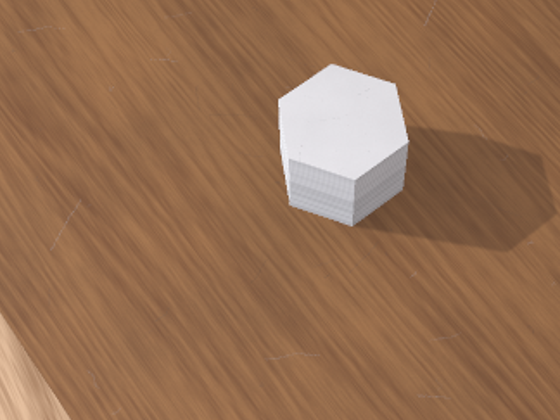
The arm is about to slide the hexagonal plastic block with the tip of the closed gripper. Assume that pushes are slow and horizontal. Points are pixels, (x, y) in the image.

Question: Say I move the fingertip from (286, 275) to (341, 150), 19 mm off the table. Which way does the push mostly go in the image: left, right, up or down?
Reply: up

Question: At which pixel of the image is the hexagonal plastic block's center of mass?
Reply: (342, 145)

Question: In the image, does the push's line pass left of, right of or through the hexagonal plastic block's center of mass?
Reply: Through it

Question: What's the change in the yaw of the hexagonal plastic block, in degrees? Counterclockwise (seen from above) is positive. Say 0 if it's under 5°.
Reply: 0
